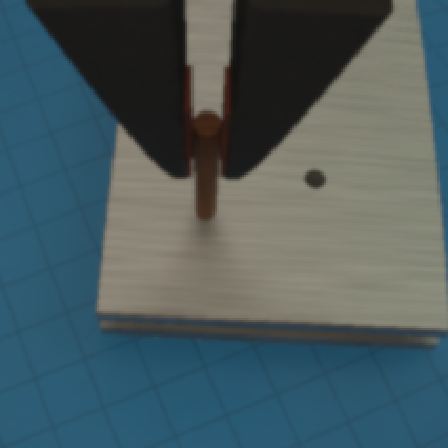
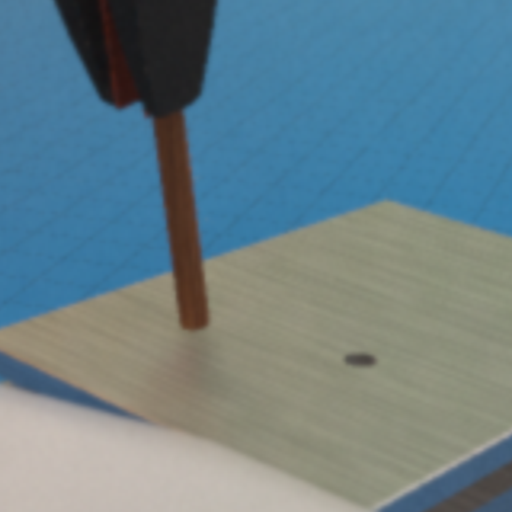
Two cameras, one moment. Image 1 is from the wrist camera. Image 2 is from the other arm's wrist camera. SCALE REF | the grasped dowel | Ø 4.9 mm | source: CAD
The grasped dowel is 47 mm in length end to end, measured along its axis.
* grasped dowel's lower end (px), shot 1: x=205, y=210
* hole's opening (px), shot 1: x=315, y=179
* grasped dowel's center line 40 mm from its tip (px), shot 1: x=206, y=139
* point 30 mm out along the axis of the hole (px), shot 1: x=334, y=106
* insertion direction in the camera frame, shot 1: [-0.01, 0.35, 0.94]
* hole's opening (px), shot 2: x=360, y=360
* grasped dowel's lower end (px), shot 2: x=195, y=323
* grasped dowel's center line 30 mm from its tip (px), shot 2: x=172, y=150
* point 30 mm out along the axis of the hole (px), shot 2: x=368, y=176
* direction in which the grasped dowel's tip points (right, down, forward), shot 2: [0.06, 0.88, 0.48]
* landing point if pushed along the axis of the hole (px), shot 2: x=195, y=332
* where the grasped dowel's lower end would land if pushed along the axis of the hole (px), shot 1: x=205, y=213

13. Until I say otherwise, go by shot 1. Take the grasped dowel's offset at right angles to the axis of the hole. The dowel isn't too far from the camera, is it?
No, it isn't.

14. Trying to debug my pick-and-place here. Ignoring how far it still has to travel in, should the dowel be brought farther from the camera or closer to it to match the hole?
Farther

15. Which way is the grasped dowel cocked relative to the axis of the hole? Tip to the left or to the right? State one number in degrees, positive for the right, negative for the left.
-1.2

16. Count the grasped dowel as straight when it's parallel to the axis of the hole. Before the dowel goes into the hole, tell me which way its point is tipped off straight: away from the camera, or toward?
Away

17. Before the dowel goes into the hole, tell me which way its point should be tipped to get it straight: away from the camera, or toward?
Toward

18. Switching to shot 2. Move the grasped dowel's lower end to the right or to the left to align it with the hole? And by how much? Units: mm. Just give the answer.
right, 26.3 mm

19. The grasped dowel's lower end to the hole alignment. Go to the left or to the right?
right

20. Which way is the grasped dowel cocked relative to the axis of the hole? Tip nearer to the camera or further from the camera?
further

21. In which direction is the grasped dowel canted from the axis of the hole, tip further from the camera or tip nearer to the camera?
further
